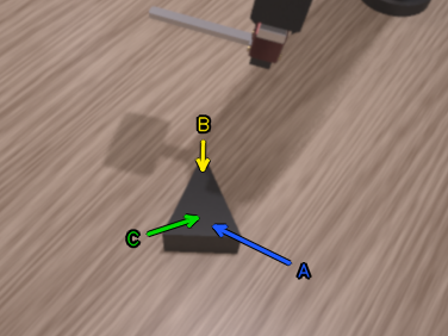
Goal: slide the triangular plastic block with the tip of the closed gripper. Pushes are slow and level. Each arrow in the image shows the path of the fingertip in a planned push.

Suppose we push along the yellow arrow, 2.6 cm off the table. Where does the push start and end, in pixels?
From (203, 141) to (202, 169)

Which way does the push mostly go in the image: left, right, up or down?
down

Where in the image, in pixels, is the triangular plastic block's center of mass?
(201, 215)

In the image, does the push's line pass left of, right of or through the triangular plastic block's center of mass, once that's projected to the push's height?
Through it

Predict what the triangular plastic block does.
It slides along with almost no turn.
